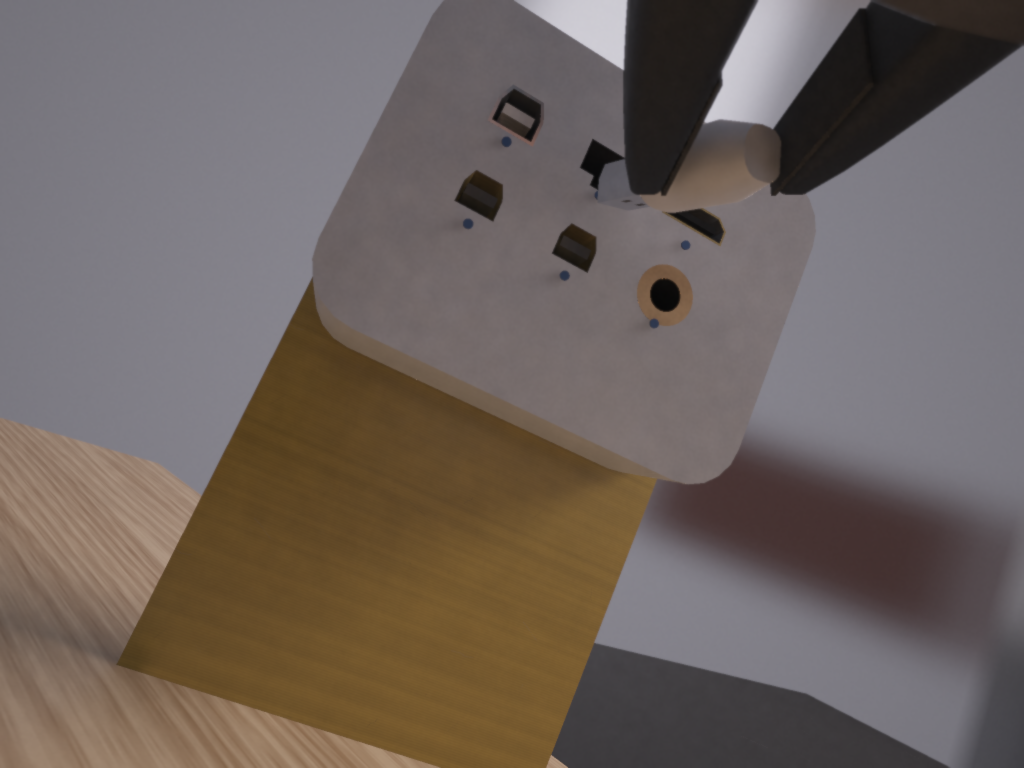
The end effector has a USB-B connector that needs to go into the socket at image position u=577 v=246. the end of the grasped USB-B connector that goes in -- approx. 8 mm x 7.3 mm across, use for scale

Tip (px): (613, 187)
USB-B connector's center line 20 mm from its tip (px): (698, 168)
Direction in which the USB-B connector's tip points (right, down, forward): [-0.57, -0.09, 0.82]
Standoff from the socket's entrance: 8 mm
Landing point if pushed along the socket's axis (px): (596, 201)
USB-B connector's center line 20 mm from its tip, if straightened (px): (667, 143)

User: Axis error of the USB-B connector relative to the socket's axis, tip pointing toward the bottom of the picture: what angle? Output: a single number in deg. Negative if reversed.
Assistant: -8

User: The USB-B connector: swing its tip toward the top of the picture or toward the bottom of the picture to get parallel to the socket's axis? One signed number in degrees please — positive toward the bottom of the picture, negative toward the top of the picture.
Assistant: +8

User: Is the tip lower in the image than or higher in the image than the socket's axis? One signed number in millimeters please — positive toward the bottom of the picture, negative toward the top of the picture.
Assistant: -9

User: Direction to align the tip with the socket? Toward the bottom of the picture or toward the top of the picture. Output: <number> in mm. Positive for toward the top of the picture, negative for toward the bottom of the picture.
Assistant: -9

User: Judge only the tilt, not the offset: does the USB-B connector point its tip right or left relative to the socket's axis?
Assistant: Left

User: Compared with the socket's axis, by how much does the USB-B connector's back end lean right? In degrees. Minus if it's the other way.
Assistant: +19

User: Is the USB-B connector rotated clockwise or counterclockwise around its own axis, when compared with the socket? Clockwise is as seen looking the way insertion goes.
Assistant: Counterclockwise

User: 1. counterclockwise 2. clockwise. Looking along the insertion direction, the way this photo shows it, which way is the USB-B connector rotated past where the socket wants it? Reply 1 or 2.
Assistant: 1
